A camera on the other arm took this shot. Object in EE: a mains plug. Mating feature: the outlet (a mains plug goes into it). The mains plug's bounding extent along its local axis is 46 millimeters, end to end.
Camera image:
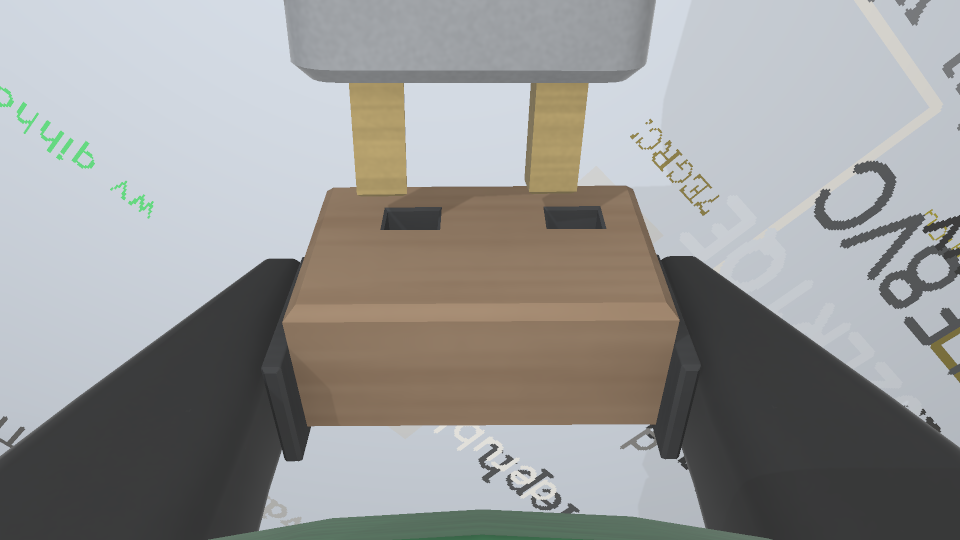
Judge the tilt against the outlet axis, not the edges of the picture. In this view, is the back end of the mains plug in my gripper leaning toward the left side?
No
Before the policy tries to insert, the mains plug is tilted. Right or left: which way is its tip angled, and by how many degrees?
Left, 2 degrees
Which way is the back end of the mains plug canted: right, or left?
It's canted right.
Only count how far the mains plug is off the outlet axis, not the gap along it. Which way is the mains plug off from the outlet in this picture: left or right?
left
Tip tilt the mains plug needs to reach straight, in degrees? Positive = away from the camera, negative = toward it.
+6°
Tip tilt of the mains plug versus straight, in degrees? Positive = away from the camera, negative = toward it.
-6°
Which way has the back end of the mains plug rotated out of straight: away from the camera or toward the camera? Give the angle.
Away from the camera, 6°
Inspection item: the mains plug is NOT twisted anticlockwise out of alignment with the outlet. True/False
False
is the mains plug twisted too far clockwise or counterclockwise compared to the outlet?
counterclockwise
